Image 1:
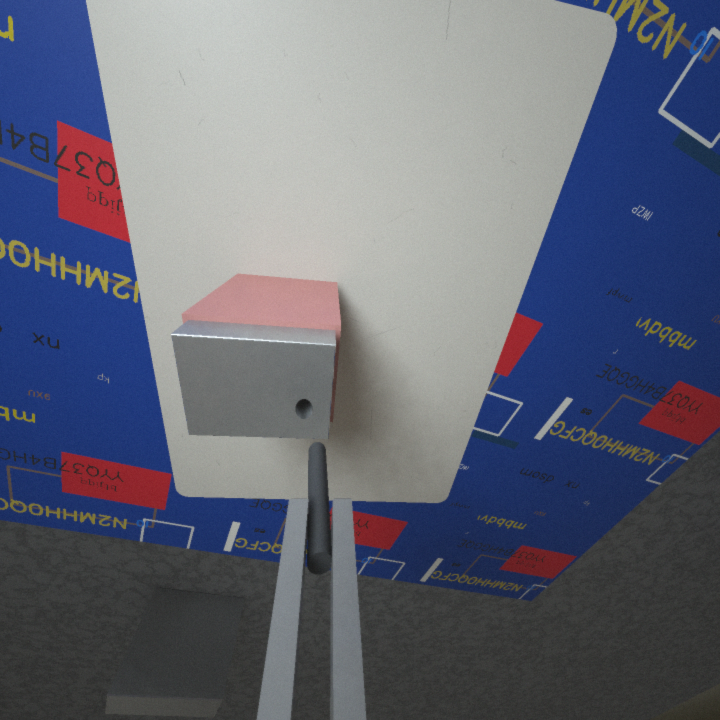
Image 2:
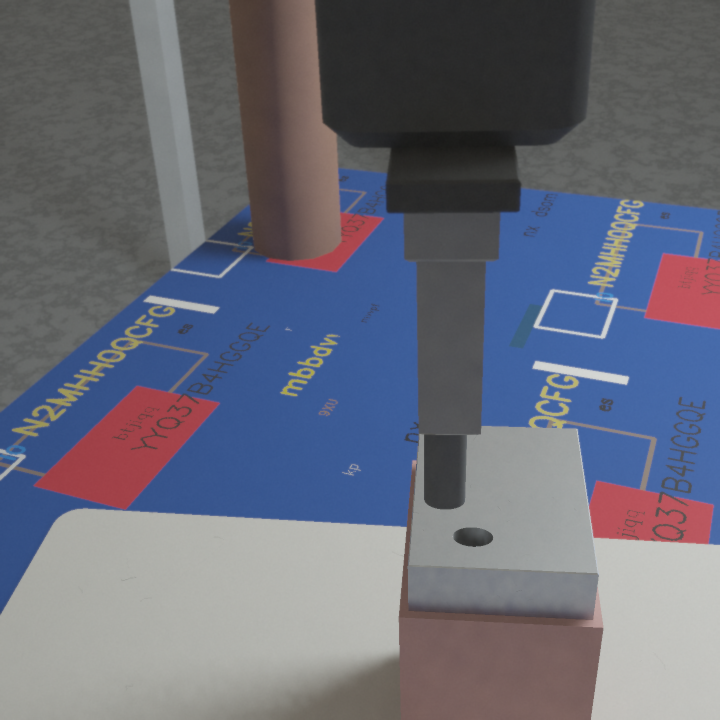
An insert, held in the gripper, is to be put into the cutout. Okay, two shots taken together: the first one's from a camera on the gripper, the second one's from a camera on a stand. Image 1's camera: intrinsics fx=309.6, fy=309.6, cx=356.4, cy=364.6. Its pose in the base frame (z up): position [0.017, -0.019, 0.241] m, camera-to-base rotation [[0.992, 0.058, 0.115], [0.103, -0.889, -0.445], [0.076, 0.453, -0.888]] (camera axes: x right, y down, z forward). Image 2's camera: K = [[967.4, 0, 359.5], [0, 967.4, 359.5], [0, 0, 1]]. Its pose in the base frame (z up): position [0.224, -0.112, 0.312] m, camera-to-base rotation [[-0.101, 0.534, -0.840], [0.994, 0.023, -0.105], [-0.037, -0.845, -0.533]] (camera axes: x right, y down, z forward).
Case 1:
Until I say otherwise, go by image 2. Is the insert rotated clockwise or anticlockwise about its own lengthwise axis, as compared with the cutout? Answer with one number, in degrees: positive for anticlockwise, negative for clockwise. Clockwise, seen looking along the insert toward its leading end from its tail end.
1
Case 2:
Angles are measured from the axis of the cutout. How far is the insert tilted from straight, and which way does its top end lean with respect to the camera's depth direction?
3 degrees, top end toward the camera
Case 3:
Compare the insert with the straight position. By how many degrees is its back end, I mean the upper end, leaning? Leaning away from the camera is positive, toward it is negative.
-3°
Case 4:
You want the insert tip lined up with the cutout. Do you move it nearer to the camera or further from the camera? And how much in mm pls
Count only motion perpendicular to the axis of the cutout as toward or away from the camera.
8 mm further
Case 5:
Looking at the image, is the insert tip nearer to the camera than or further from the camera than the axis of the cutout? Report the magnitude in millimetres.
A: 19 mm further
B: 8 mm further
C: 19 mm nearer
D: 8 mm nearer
D
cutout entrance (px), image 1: (303, 409)
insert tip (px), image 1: (317, 451)
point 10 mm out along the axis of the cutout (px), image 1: (302, 421)
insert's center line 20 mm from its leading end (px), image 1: (318, 488)
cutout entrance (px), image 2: (472, 536)
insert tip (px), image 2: (444, 499)
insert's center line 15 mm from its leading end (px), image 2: (445, 458)
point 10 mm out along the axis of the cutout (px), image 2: (473, 510)
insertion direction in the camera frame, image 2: [0.04, 0.85, 0.53]
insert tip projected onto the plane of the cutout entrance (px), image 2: (443, 553)
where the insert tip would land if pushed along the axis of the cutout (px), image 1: (318, 423)
